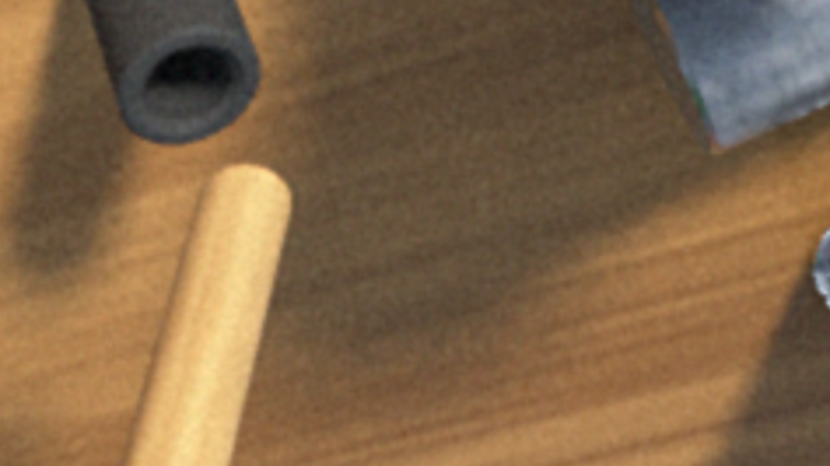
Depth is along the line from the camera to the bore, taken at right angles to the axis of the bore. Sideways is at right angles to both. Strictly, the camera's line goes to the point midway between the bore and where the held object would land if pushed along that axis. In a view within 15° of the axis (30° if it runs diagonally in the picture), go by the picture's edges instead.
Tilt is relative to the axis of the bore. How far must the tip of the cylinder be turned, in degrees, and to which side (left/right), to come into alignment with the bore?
19 degrees, left

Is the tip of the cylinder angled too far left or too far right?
Too far right

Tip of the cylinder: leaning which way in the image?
Right

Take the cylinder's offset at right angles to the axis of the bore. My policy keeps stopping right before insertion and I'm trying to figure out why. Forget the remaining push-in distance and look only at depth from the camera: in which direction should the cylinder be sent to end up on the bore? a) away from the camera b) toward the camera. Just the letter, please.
b

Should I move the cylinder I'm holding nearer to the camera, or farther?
I should move it nearer.

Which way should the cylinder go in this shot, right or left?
It should go left.

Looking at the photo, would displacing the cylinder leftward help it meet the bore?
Yes
